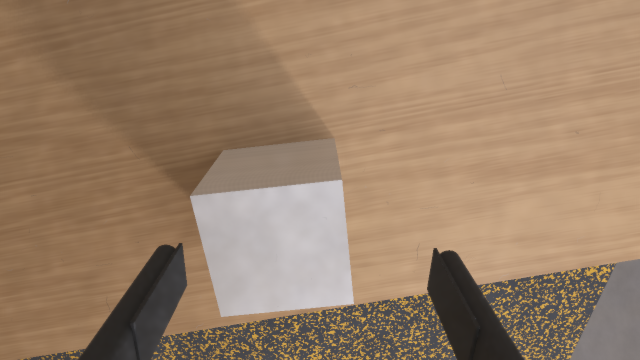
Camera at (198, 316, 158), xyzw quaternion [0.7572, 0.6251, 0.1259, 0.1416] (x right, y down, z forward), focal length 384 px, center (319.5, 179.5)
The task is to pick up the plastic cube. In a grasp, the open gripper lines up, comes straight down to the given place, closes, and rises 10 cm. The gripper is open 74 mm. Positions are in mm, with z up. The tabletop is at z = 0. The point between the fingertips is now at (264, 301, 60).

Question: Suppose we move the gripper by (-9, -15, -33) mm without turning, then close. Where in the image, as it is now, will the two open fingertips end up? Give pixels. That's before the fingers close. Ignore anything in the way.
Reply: (166, 200) and (363, 205)

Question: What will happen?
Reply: It's held firmly, and lifts cleanly.

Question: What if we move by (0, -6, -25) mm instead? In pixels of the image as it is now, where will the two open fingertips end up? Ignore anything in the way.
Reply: (190, 226) and (393, 231)

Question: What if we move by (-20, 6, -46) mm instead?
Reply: (221, 152) and (409, 157)

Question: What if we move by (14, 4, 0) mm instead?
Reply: (212, 299) and (446, 303)
